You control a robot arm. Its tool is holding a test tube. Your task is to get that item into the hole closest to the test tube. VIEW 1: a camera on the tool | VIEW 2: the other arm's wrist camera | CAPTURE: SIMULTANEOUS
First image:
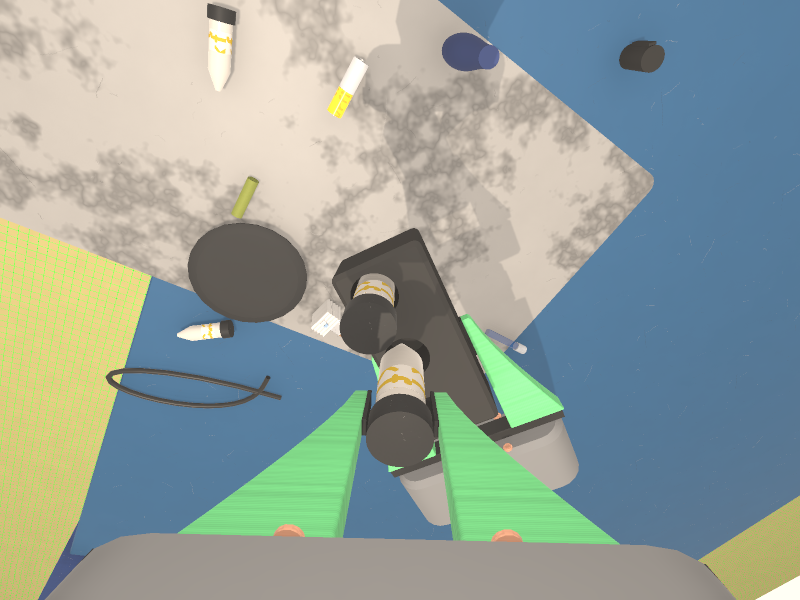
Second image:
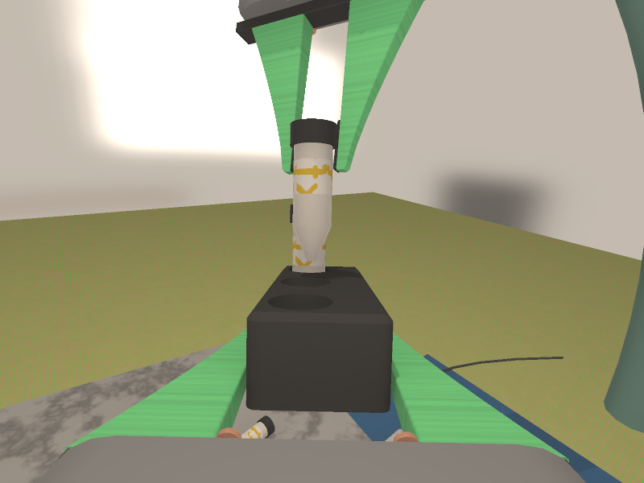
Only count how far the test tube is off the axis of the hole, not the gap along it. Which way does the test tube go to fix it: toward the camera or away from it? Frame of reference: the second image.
Toward the camera, 9.6 mm.
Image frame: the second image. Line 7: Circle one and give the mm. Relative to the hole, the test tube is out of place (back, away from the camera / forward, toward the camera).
Back, away from the camera, 9.6 mm
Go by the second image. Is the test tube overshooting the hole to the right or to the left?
right
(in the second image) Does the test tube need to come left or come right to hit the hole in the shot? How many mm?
Left, 2.2 mm
